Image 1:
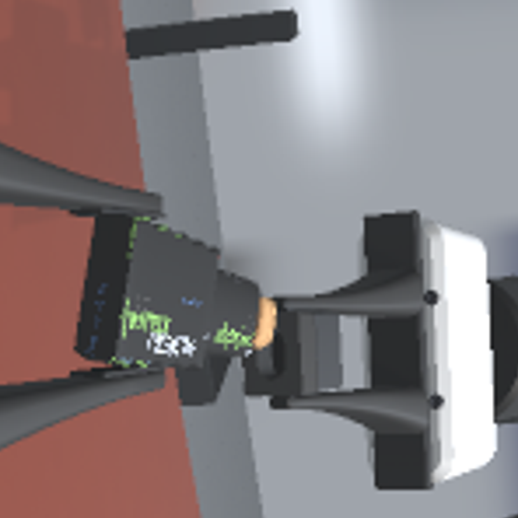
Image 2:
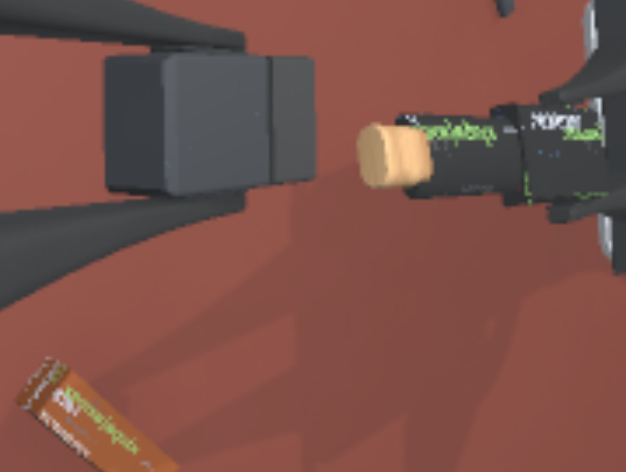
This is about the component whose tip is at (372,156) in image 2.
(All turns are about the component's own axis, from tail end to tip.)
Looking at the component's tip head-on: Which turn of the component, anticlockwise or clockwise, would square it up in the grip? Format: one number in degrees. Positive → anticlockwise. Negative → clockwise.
-8.3

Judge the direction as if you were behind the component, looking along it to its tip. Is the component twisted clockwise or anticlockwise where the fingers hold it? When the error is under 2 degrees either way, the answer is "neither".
clockwise

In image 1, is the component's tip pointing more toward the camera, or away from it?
away

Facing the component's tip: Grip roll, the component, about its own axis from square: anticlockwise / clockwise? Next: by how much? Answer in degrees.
anticlockwise, 8.3 degrees
